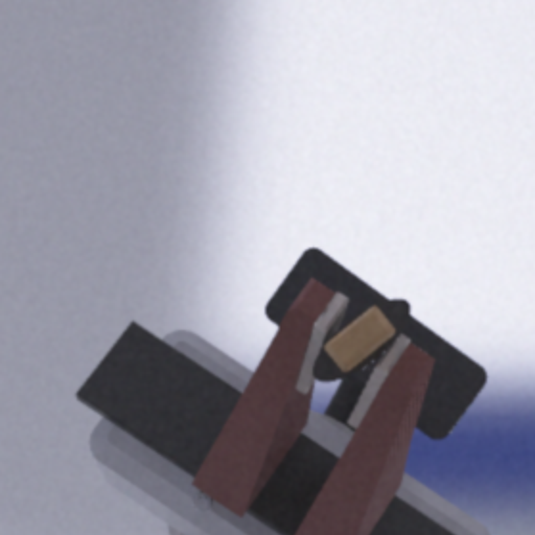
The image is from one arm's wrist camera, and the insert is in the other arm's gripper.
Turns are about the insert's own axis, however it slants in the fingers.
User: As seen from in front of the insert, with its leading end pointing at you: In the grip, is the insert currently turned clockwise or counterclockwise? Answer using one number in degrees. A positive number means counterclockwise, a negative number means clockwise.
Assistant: -18
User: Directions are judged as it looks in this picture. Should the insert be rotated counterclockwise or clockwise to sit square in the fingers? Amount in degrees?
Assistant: counterclockwise, 18 degrees
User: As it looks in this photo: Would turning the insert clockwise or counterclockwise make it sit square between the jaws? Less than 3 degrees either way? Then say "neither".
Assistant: counterclockwise
